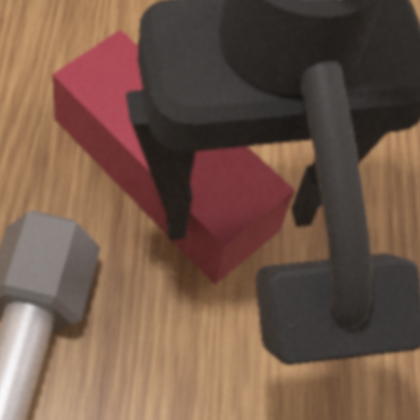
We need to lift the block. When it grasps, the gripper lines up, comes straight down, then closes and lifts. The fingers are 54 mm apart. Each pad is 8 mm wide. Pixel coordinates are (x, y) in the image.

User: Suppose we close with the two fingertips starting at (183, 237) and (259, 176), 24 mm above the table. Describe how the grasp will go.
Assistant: It's held firmly, and lifts cleanly.
